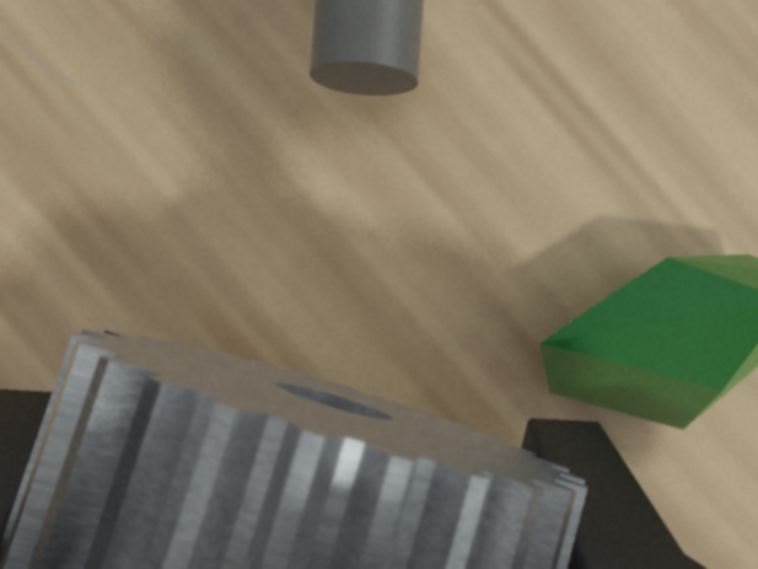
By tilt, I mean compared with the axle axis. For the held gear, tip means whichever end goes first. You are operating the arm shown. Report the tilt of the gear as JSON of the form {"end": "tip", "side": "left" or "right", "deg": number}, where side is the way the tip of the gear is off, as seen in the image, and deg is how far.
{"end": "tip", "side": "right", "deg": 13}
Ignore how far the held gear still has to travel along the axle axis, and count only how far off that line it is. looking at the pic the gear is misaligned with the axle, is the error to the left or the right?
to the left
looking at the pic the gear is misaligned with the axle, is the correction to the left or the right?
to the right
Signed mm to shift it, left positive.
-0.7 mm
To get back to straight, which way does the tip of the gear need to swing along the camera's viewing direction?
Toward the camera
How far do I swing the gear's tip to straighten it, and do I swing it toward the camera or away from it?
3°, toward the camera
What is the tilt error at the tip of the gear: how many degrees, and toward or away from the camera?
3° away from the camera
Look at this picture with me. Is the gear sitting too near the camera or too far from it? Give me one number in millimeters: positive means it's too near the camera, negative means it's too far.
+5.1 mm
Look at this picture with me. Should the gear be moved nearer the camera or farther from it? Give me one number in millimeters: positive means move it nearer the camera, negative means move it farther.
-5.1 mm
